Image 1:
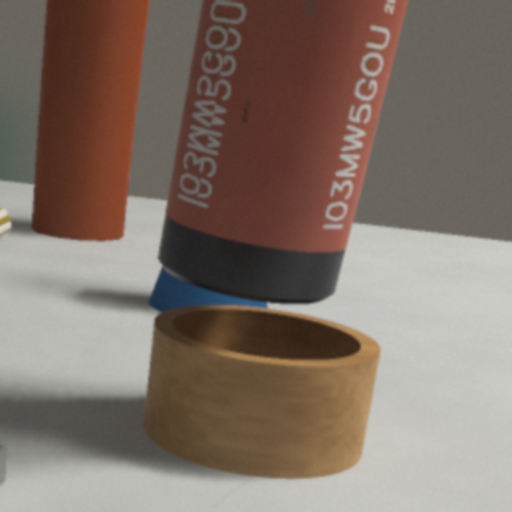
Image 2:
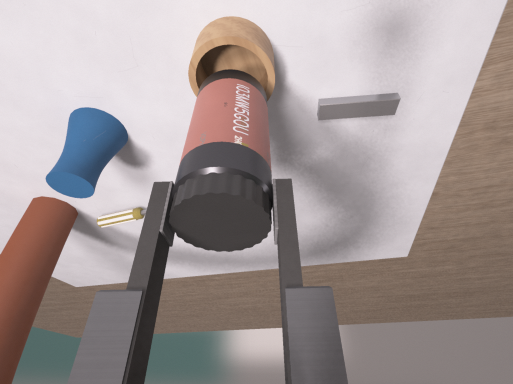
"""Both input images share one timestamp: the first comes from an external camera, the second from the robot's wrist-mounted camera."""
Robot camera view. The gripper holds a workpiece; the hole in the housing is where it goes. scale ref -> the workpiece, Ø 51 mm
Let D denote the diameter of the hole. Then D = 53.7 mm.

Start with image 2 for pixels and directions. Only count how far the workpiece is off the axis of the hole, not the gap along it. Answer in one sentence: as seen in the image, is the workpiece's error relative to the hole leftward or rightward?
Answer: Its error is rightward.
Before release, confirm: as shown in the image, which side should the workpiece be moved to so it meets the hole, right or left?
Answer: Left
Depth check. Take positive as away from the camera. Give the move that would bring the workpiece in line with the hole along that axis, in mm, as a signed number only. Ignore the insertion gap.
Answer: -8.0
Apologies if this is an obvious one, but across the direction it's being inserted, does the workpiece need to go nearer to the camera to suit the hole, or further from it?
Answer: nearer
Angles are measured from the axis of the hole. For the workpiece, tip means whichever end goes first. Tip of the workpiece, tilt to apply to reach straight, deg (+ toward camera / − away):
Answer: 4.9°
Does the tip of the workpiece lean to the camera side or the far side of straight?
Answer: It leans to the far side, by 4.9°.
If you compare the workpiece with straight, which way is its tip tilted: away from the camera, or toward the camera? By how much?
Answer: Away from the camera, 4.9 degrees
